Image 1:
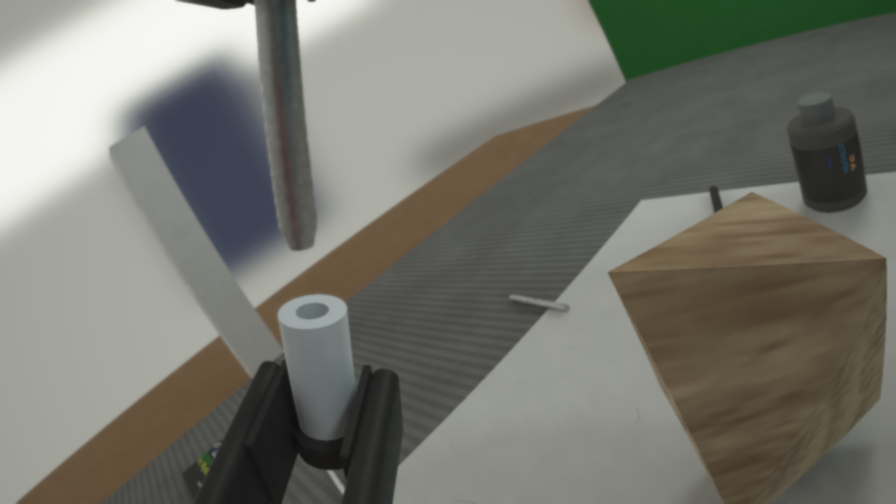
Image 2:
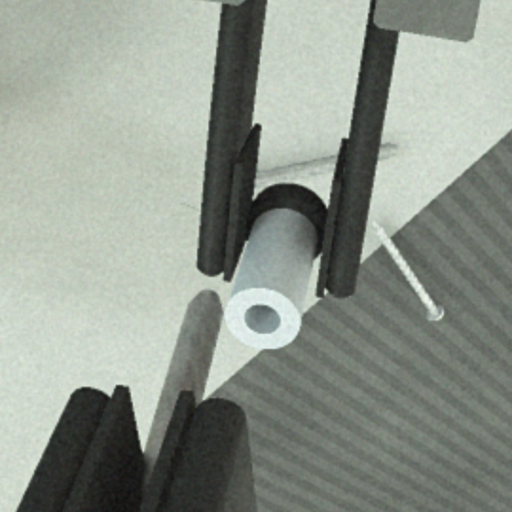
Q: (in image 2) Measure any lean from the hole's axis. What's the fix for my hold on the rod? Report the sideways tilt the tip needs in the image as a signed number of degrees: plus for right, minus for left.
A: 2.4°

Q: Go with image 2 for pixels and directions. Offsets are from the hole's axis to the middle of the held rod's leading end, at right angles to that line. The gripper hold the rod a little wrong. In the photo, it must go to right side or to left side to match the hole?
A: Right side

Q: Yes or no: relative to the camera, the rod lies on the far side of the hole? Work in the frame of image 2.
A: No

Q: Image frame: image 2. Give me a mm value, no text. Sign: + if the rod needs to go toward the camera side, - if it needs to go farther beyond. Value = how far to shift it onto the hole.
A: -15

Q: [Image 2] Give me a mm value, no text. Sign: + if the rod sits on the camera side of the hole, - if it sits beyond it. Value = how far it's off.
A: 15
